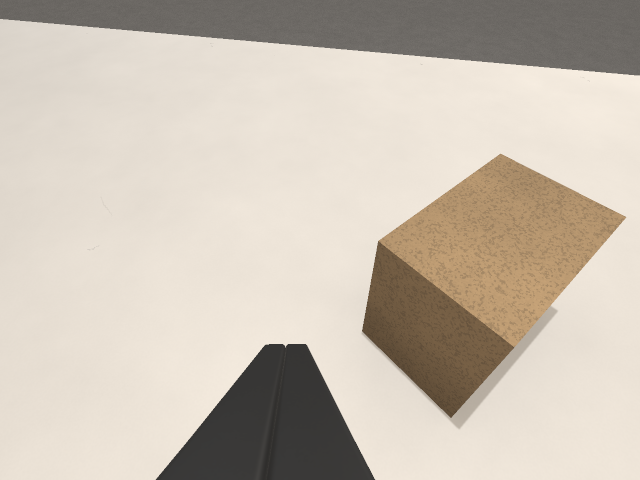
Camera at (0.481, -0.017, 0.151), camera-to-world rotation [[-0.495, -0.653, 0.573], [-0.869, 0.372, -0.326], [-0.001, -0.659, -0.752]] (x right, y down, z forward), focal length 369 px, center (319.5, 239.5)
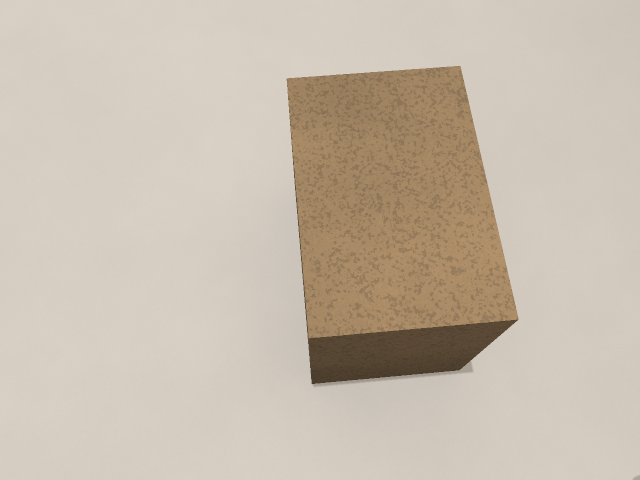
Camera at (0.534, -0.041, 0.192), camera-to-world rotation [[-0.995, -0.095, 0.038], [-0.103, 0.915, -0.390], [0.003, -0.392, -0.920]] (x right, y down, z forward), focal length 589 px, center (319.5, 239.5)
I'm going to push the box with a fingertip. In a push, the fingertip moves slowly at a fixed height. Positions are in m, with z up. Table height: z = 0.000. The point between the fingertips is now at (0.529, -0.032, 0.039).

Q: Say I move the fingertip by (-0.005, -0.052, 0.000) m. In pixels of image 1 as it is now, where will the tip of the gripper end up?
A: (424, 298)

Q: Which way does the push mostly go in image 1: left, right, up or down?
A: right

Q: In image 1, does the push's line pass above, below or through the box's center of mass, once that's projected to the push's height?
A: Through it

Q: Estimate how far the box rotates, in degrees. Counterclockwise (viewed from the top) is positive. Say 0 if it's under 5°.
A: 0

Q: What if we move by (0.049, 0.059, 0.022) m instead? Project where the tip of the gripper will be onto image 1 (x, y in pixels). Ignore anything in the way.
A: (30, 282)
